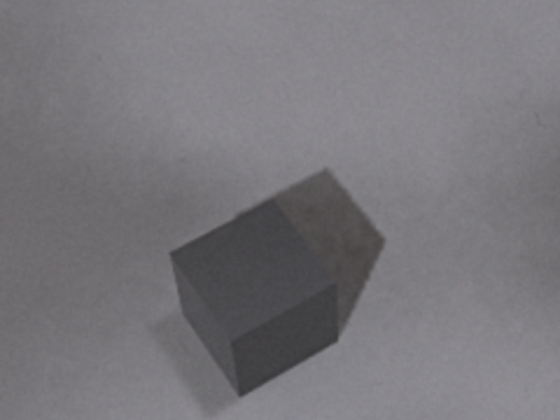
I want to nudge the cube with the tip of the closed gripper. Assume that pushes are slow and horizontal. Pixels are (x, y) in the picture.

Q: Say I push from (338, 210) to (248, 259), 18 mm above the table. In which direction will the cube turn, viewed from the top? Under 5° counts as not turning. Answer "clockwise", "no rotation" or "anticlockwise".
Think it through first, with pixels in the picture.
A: In the picture, it goes mostly left.
The center of mass is at (256, 298). Projected to the push's height, it's at (255, 292).
The push's line passes above the center of mass.
Pushing left, above the center of mass, turns it counterclockwise.
Answer: anticlockwise
